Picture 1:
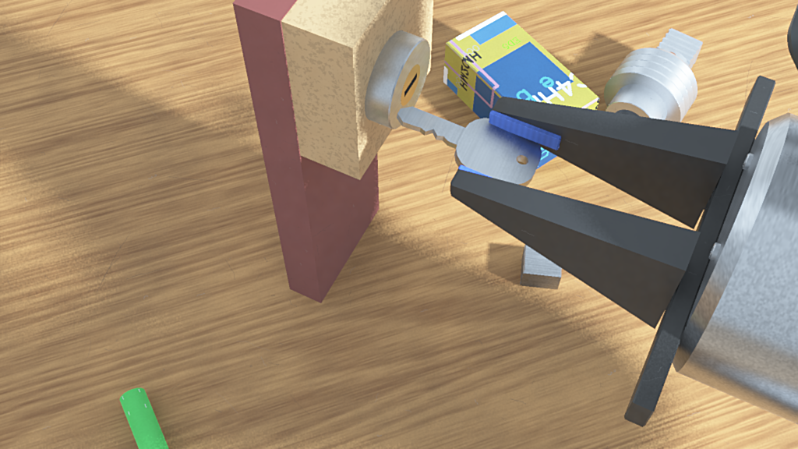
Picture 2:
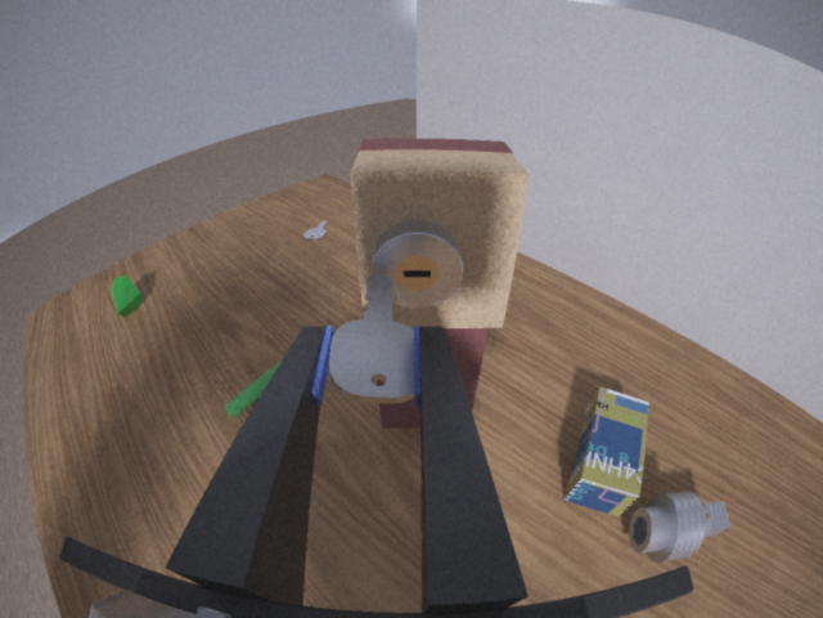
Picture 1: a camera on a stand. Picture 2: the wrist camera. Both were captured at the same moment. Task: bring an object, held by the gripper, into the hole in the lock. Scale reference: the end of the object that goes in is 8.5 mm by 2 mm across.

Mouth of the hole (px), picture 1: x=410, y=85
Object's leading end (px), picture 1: x=398, y=113
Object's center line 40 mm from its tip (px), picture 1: x=513, y=160
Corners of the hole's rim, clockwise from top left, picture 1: x=416, y=72, x=416, y=78, x=404, y=97, x=404, y=91
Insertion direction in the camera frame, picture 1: [-0.89, -0.38, 0.24]
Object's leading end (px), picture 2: x=377, y=275
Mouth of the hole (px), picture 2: x=417, y=273
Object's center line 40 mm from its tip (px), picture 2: x=378, y=375
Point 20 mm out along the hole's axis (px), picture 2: x=417, y=311
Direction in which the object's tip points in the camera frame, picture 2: [-0.06, -0.71, 0.70]
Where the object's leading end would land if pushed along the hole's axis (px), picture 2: x=378, y=271
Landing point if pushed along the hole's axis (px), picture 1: x=392, y=110
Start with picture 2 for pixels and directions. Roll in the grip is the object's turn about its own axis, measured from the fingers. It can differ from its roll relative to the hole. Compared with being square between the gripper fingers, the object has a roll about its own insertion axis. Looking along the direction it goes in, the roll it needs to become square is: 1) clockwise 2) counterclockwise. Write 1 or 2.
2
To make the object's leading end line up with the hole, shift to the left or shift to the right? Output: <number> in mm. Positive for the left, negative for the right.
-13.1
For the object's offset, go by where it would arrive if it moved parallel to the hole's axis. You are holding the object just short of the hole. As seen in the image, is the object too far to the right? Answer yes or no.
No
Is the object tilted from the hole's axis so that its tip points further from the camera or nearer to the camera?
Nearer
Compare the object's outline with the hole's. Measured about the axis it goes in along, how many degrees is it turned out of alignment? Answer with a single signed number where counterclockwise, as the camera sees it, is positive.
-9.0 degrees
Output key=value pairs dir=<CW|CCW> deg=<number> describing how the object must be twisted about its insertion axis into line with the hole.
dir=CCW deg=9.0
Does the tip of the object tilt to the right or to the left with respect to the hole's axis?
Left
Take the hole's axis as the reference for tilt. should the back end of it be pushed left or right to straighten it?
left
